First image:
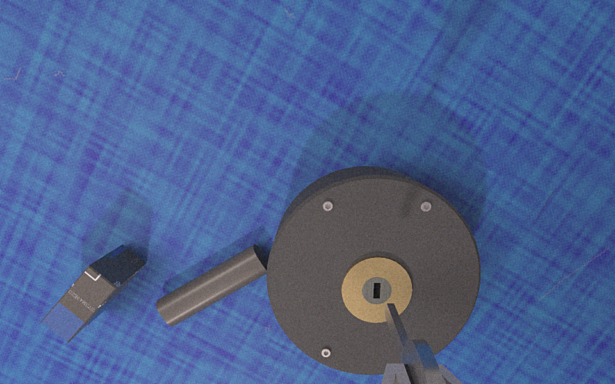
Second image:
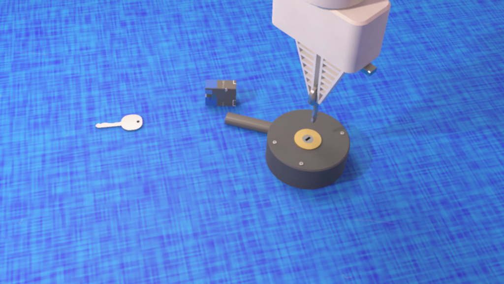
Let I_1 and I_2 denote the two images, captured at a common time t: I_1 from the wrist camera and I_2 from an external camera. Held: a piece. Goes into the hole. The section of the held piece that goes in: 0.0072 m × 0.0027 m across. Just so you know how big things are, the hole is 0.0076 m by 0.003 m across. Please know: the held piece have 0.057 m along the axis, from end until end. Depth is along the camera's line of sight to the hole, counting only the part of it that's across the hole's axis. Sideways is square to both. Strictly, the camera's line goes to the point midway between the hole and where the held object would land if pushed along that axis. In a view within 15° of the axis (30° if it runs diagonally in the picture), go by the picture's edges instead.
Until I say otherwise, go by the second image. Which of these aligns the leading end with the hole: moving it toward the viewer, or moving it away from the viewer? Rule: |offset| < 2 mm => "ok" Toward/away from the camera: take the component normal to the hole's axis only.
toward
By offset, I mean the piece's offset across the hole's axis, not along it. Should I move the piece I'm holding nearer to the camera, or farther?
I should move it nearer.
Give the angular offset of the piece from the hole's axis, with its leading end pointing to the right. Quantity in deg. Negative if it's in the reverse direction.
1
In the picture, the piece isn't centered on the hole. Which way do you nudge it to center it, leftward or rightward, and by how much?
Leftward, 2.7 mm
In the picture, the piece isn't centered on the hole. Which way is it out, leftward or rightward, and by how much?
Rightward, 2.7 mm
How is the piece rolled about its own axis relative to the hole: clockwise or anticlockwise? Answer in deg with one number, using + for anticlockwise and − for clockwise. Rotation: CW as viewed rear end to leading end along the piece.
0
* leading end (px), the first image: (388, 308)
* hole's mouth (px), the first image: (376, 290)
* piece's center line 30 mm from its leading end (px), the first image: (407, 359)
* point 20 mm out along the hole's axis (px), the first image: (385, 313)
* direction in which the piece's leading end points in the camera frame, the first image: [0.02, -0.21, 0.98]
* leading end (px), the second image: (313, 121)
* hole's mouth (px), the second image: (307, 138)
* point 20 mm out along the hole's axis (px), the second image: (309, 127)
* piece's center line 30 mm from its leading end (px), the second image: (316, 103)
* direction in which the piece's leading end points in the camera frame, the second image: [-0.02, 0.66, 0.75]
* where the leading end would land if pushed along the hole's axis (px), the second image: (310, 136)
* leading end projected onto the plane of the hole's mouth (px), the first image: (376, 280)
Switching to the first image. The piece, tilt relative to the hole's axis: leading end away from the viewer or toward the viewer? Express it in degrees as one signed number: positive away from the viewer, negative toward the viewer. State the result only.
-1
